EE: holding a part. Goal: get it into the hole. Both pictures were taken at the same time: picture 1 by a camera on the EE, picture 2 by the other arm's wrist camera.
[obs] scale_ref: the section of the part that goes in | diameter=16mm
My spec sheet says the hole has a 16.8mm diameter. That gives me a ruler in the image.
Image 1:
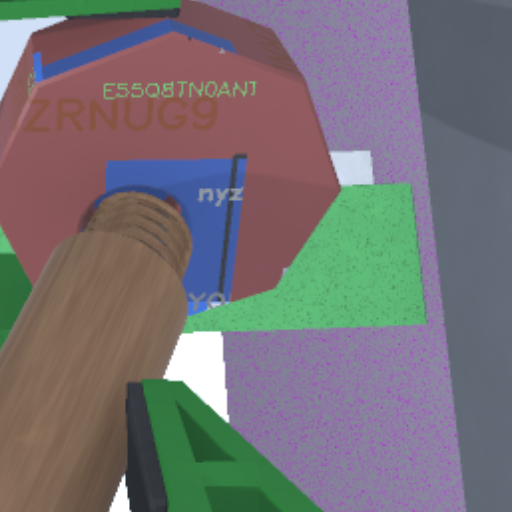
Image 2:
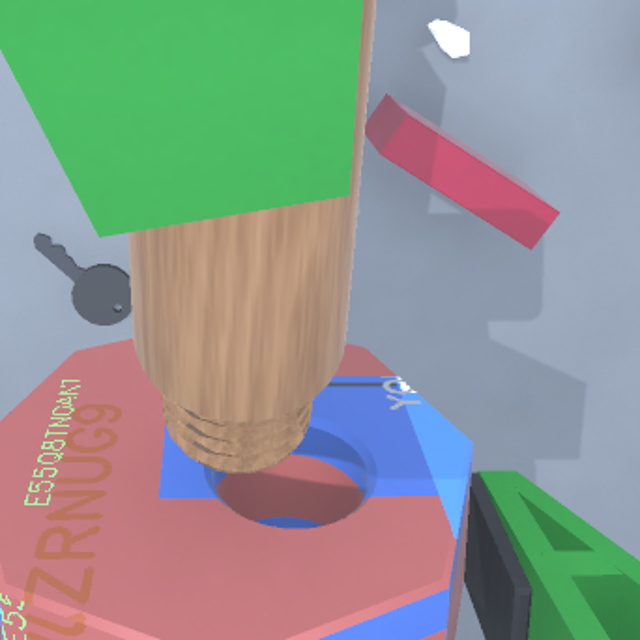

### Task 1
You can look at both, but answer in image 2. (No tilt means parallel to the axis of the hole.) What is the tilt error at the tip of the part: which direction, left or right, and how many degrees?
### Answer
Left, 2°
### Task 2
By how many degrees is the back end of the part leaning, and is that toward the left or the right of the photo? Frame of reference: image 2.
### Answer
2°, toward the right.
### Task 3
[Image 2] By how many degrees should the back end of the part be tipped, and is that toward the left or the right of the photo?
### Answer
2°, toward the left.
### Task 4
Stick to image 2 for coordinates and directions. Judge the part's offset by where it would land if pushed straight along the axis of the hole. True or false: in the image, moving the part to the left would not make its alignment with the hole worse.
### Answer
False
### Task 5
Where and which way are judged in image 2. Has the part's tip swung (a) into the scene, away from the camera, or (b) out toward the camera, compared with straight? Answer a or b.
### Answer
a
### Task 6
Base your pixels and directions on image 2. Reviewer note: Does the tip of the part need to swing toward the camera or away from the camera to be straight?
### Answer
The tip needs to swing 24° toward the camera.
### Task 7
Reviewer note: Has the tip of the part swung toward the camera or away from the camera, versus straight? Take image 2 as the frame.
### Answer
The tip has swung 24° away from the camera.
